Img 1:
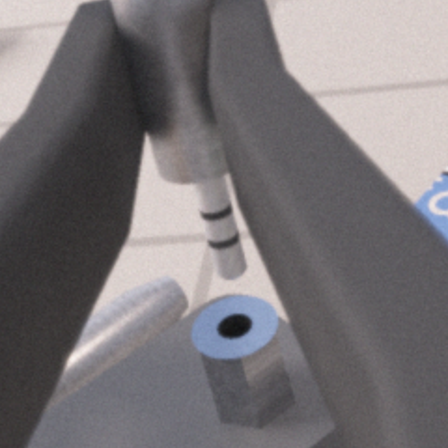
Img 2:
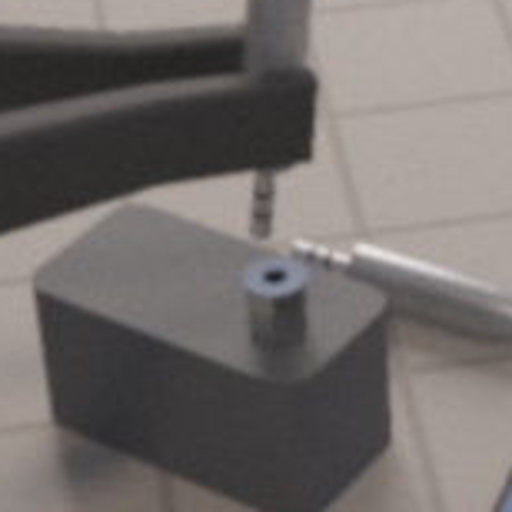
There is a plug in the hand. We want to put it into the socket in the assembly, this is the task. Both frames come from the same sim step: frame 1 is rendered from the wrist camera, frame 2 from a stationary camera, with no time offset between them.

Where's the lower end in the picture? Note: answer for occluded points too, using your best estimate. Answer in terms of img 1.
(232, 273)
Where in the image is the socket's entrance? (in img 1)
(234, 326)
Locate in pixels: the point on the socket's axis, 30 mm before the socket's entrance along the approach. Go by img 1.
(174, 109)
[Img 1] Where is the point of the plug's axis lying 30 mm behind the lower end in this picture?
(167, 20)
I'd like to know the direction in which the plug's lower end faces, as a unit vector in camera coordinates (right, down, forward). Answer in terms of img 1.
[0.22, 0.92, 0.33]
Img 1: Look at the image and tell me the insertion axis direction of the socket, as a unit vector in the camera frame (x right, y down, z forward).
[0.21, 0.86, 0.47]
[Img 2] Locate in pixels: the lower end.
(260, 236)
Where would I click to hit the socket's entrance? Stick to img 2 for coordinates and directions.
(275, 276)
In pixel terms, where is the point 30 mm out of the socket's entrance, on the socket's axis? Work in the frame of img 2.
(262, 115)
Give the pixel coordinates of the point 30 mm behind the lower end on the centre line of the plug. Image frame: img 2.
(273, 65)
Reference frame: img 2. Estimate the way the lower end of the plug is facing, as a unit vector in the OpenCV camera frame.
[-0.12, 0.88, 0.46]
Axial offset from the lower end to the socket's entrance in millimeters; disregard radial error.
9.4 mm
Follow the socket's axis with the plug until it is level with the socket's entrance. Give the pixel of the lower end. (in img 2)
(264, 285)
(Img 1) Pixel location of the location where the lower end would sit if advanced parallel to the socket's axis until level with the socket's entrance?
(250, 337)
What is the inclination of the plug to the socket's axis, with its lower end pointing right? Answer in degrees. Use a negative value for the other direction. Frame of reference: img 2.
-8
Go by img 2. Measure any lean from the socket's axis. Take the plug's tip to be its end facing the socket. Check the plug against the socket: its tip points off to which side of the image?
Left
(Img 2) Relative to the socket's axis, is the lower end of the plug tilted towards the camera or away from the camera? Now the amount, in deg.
towards, 3 degrees
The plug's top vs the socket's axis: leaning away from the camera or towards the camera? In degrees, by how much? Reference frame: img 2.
away, 3 degrees
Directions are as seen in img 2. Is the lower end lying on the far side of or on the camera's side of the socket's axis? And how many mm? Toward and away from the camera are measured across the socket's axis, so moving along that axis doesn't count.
camera's side, 2.2 mm
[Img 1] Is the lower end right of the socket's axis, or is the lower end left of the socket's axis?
right
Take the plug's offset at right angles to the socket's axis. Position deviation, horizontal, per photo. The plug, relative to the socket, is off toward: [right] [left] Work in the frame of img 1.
Right
